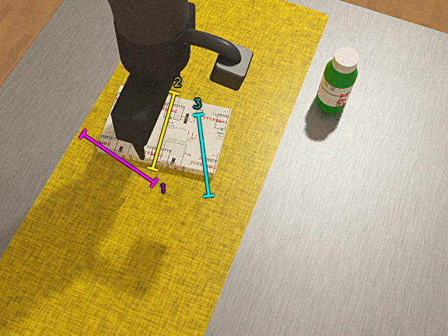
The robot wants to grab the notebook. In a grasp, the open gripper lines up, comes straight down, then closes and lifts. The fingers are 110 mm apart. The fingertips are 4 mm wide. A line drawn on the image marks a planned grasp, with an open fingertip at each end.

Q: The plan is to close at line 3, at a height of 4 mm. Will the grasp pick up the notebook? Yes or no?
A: No
